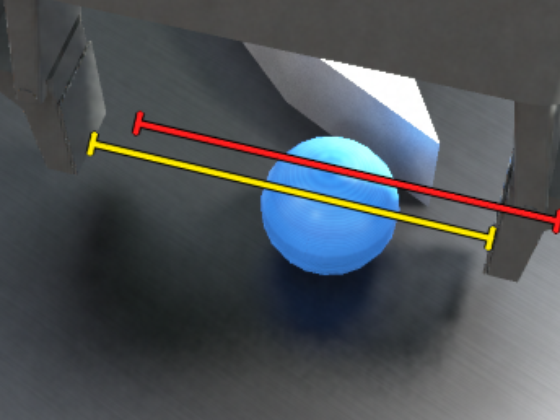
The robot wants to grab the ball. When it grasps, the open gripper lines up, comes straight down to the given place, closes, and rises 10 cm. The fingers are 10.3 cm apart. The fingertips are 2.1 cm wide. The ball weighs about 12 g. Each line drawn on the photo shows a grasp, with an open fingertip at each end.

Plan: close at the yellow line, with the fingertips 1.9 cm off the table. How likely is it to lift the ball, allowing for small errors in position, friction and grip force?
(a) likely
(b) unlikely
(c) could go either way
a
